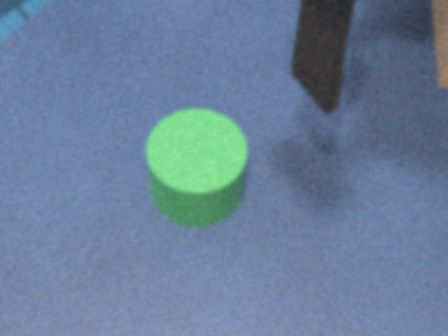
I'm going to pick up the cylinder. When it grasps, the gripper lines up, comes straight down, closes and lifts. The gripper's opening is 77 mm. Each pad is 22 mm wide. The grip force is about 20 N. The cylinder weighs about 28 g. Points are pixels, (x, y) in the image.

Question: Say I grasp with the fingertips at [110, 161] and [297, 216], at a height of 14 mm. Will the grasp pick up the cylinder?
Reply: Yes
